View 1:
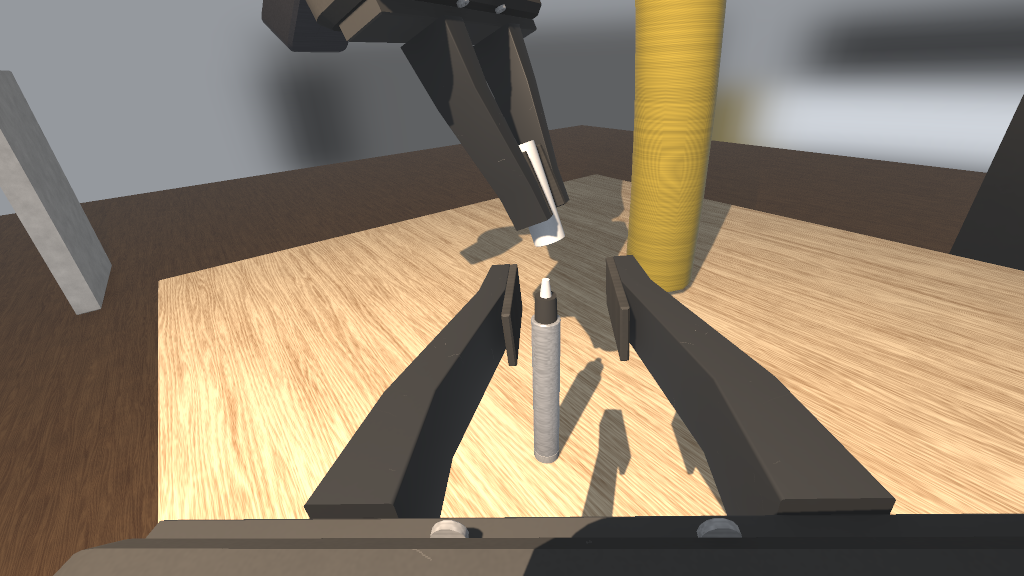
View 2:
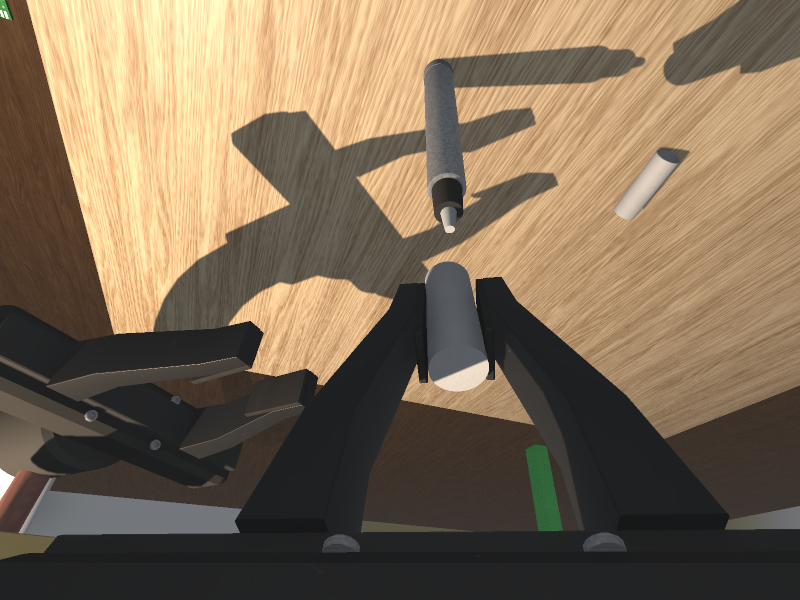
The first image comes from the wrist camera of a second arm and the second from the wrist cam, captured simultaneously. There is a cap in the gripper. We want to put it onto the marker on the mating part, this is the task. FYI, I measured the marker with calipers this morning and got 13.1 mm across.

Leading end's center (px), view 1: (550, 240)
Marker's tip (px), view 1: (545, 279)
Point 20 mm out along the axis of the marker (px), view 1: (545, 244)
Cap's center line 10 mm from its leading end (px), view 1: (543, 222)
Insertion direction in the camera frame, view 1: [0.04, 0.89, 0.46]
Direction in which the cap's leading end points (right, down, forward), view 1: [0.34, 0.90, 0.28]
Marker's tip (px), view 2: (449, 229)
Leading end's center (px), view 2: (447, 281)
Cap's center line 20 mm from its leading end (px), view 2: (451, 311)
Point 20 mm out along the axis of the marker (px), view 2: (452, 267)
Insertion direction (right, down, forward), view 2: [0.01, -0.79, 0.61]
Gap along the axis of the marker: 23.5 mm
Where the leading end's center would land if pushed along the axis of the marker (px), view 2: (444, 236)
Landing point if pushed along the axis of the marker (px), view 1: (549, 282)

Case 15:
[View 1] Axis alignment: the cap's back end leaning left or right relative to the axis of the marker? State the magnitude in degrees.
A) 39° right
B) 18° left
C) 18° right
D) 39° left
B

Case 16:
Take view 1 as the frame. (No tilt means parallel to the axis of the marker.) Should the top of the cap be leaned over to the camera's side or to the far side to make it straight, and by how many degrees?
To the camera's side, 9 degrees.

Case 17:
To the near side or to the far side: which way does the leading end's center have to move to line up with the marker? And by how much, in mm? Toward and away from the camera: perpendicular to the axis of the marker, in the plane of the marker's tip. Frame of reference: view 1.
3.3 mm to the far side

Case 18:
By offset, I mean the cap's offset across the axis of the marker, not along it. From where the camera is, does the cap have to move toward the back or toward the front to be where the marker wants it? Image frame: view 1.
back
